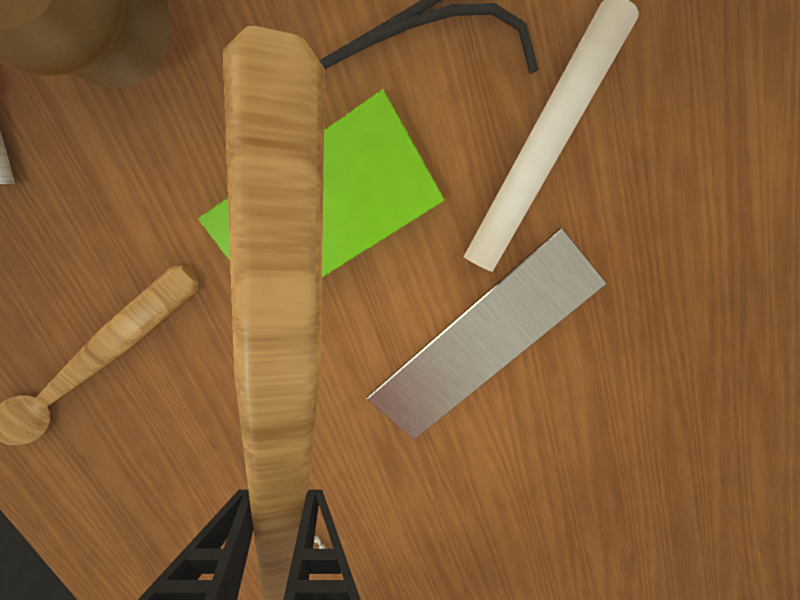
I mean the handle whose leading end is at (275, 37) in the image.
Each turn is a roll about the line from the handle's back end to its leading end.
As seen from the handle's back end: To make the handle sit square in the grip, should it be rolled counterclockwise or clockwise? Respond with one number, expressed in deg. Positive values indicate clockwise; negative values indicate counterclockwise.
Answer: -18
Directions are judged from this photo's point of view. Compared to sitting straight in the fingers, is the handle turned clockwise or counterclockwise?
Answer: clockwise
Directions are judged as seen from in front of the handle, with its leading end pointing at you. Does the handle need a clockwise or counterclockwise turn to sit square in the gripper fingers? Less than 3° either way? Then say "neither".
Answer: clockwise
